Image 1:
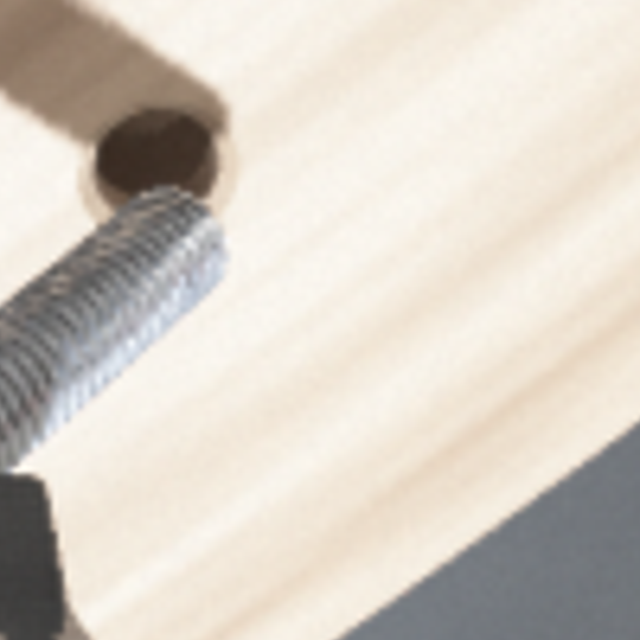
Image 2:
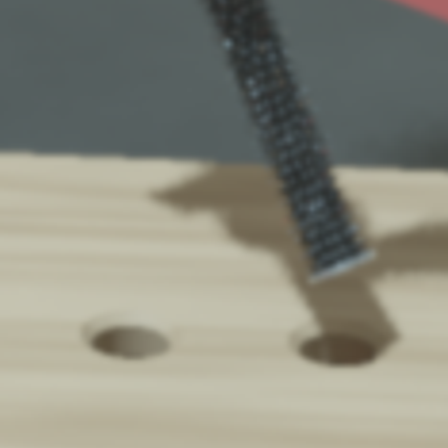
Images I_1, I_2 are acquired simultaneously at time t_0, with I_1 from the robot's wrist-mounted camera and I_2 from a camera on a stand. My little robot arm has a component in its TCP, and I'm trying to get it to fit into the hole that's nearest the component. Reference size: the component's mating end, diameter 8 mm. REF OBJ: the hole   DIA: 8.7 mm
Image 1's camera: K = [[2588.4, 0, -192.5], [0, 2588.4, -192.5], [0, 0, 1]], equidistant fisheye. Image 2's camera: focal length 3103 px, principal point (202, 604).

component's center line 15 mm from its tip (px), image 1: (63, 338)

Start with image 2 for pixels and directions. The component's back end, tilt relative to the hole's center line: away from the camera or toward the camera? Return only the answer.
away

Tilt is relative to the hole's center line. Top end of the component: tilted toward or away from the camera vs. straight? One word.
away
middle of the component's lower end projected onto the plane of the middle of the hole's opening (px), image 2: (336, 343)
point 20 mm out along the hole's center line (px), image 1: (202, 325)
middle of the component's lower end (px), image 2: (342, 270)

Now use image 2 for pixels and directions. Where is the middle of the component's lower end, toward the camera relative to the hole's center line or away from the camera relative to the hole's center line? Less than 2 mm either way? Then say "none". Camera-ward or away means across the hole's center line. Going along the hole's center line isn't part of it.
none
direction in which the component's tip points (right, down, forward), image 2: [0.38, 0.92, 0.14]
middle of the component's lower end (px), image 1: (176, 242)
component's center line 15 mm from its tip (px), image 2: (290, 138)
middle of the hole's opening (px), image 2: (338, 342)
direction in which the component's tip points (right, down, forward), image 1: [0.56, -0.25, 0.79]
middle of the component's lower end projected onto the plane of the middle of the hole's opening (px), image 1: (158, 178)
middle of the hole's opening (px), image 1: (159, 174)
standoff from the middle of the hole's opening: 0.0090 m

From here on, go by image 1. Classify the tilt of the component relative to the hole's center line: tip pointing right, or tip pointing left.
right

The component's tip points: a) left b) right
b
